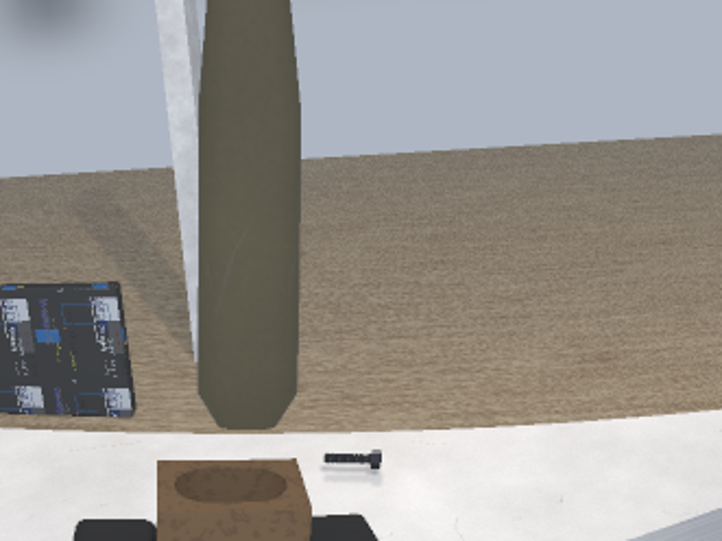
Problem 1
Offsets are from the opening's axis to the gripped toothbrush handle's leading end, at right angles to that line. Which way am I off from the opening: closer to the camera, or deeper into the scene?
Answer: Deeper into the scene.
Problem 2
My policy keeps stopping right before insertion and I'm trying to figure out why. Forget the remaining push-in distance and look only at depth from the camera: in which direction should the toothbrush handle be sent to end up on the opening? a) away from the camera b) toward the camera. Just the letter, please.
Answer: b
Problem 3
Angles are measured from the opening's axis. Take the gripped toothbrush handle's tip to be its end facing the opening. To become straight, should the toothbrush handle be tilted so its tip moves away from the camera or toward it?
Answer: It should be tilted so its tip moves away from the camera.
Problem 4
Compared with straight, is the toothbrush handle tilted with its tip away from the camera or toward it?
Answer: It's tilted with its tip toward the camera.
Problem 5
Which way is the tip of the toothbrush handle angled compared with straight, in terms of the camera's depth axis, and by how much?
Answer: Toward the camera, 8°
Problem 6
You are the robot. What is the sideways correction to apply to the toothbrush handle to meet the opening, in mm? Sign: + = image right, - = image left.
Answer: -1.6 mm
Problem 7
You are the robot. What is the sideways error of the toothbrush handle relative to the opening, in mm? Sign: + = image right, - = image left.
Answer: +1.6 mm
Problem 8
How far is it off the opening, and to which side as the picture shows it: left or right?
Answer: 1.6 mm to the right
